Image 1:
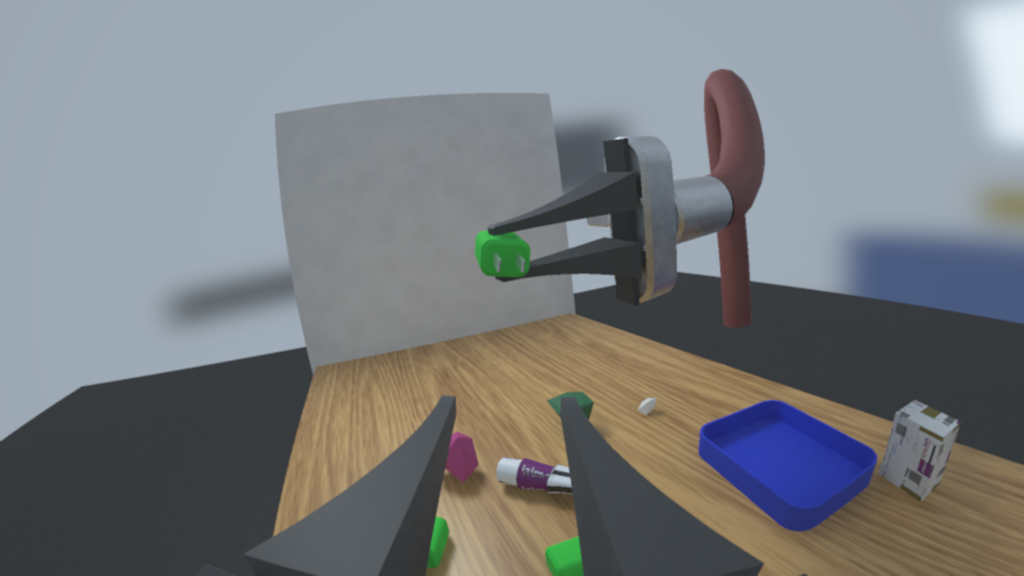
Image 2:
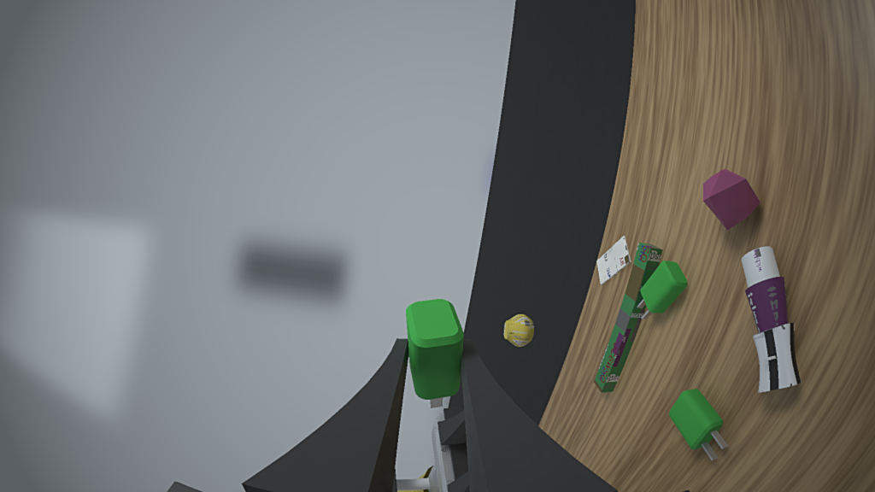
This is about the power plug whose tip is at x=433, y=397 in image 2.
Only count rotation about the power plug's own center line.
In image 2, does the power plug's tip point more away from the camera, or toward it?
away

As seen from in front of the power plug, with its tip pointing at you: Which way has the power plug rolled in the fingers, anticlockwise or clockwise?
clockwise

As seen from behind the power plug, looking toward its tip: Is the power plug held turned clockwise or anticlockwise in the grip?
anticlockwise

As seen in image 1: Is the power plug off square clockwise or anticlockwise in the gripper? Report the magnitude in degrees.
clockwise, 12°

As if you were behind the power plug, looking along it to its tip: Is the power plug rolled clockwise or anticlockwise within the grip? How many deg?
anticlockwise, 12°
